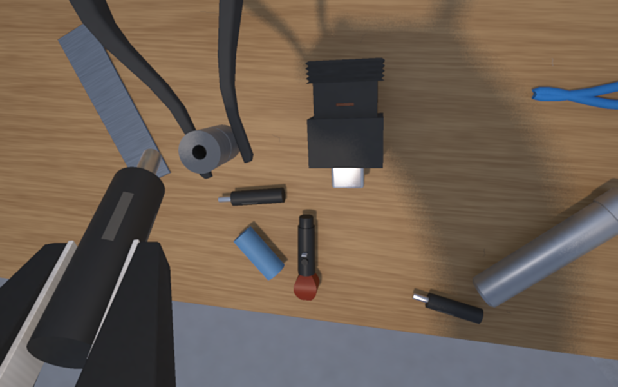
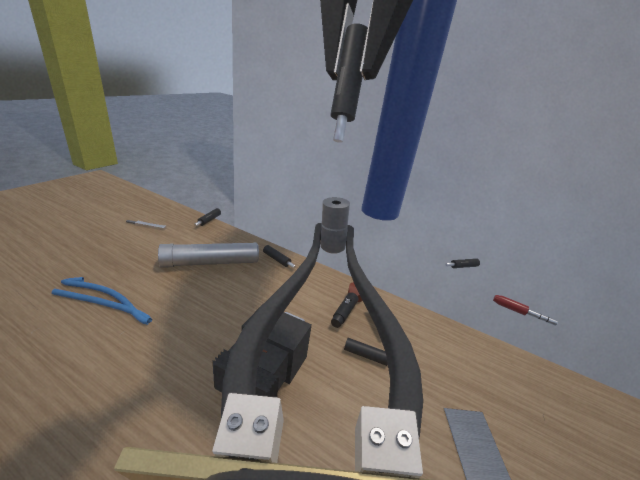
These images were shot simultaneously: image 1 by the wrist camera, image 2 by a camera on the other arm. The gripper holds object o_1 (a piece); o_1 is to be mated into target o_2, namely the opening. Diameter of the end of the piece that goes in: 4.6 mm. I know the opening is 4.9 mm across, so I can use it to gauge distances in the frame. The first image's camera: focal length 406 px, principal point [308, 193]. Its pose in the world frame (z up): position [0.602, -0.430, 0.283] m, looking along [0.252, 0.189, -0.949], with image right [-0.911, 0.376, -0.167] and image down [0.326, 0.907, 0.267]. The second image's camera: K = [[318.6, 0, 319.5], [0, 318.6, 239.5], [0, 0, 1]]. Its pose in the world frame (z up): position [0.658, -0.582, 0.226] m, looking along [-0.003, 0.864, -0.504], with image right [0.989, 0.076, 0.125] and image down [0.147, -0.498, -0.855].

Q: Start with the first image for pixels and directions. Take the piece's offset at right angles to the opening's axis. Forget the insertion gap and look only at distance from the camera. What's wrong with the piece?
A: Too close to the camera.

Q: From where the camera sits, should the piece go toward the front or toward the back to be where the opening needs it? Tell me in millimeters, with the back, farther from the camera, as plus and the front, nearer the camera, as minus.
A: +1.1 mm

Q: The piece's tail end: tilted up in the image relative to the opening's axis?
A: no

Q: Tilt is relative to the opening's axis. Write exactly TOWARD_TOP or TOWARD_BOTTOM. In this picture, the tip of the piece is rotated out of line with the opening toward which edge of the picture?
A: TOWARD_TOP
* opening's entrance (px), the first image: [199, 152]
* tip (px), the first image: [152, 155]
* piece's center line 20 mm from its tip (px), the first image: [126, 215]
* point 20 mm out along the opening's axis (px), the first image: [173, 162]
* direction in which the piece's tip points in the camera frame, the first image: [-0.01, -0.69, 0.72]
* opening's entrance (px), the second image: [336, 202]
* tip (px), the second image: [338, 140]
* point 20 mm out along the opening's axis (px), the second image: [339, 164]
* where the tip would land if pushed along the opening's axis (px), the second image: [333, 204]
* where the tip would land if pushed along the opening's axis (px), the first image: [198, 141]
